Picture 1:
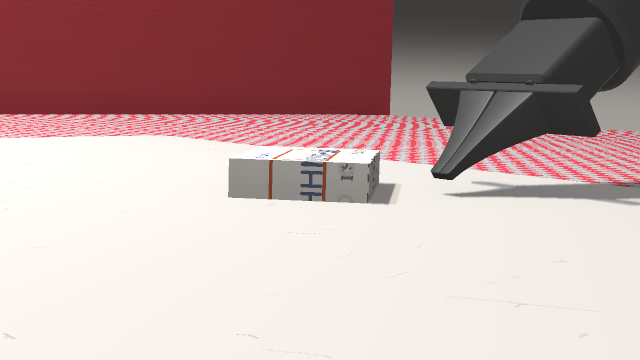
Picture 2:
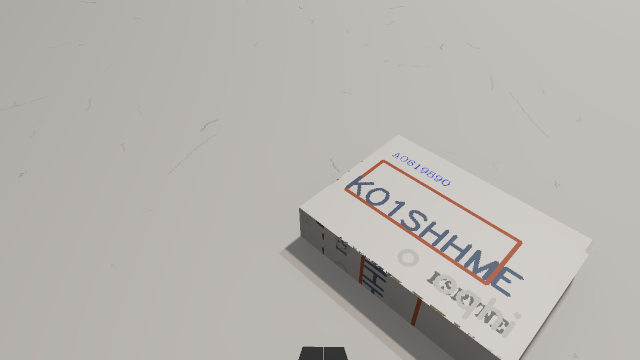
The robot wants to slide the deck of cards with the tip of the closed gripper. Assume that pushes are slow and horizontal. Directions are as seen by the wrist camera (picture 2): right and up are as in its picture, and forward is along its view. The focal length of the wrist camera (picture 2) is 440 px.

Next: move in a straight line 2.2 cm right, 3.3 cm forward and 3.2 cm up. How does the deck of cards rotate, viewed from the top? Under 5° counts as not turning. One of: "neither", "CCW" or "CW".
CW

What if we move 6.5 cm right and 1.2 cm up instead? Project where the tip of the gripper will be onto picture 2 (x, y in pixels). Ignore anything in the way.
[549, 309]

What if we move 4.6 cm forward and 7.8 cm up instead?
[322, 105]

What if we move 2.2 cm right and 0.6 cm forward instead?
[395, 343]
